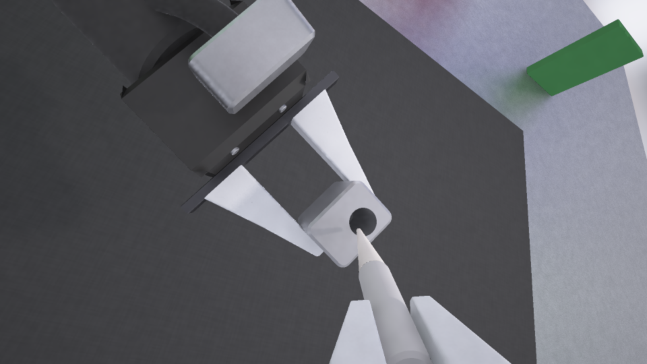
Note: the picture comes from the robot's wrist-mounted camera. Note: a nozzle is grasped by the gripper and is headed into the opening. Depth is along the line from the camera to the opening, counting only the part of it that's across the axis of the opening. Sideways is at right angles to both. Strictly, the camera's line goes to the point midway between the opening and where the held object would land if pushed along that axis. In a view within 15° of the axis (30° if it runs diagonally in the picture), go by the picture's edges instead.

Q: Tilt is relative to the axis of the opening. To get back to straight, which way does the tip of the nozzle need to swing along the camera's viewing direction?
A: Toward the camera

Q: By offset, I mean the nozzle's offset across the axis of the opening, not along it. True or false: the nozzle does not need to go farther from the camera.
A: False

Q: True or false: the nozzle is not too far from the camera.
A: True

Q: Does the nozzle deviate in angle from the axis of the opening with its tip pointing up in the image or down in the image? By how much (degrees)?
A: Up, 14.8°

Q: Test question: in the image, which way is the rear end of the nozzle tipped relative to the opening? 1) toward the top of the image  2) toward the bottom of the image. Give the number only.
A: 2
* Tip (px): [358, 230]
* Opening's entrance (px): [363, 222]
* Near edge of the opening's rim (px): [350, 216]
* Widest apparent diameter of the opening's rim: 29 px
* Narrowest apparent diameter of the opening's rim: 27 px
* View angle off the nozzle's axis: 21.2°
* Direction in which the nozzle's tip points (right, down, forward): [-0.01, -0.19, 0.98]
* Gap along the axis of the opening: 4.4 mm
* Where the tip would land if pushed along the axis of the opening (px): [356, 229]
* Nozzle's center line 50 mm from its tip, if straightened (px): [401, 250]
